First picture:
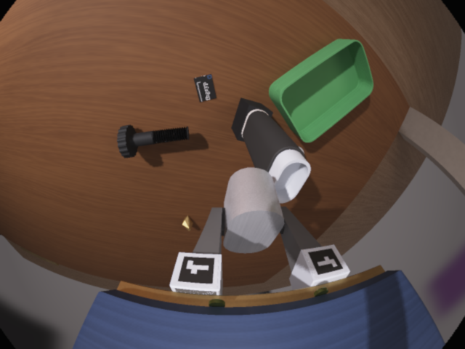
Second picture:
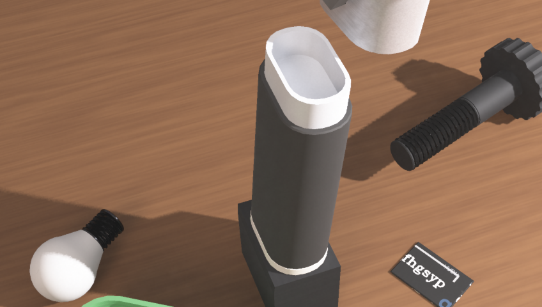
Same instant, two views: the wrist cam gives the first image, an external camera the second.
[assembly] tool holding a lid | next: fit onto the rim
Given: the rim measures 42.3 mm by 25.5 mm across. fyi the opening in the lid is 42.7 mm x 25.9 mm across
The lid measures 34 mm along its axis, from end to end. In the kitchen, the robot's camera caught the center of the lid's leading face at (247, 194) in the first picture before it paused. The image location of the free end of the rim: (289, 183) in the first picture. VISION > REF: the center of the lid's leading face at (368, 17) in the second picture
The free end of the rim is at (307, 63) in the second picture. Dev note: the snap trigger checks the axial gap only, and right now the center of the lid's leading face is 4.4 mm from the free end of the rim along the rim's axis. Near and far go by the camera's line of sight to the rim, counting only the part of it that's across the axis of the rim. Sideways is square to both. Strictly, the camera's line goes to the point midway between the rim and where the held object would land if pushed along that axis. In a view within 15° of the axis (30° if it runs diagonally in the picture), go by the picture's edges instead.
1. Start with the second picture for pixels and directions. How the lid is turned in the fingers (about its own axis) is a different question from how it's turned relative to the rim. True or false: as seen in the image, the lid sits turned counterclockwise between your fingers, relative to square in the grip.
False
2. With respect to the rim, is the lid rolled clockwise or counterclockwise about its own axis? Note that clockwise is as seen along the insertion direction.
Counterclockwise
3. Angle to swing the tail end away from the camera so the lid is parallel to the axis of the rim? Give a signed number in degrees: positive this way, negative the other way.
-5
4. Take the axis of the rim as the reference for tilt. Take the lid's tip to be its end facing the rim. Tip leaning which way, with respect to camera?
Toward the camera.
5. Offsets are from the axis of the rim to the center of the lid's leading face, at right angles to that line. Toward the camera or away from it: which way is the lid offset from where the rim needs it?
Away
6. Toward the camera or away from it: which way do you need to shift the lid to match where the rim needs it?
Toward
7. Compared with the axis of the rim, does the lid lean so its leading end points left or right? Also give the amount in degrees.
Left, 2°
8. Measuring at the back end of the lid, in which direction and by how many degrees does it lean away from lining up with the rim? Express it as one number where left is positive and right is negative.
-2°
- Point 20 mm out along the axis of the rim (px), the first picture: (300, 202)
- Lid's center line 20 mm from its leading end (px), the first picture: (249, 217)
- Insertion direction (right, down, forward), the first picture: [-0.10, -0.59, 0.80]
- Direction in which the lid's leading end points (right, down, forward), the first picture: [0.00, -0.63, 0.78]
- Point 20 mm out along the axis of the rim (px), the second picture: (312, 25)
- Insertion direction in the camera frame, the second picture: [-0.05, 0.63, 0.78]
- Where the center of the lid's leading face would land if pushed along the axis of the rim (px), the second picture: (367, 25)
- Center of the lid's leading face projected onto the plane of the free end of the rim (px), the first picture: (246, 190)
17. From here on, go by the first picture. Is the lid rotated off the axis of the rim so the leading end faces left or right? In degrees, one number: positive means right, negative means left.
6
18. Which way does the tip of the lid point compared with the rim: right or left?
Right
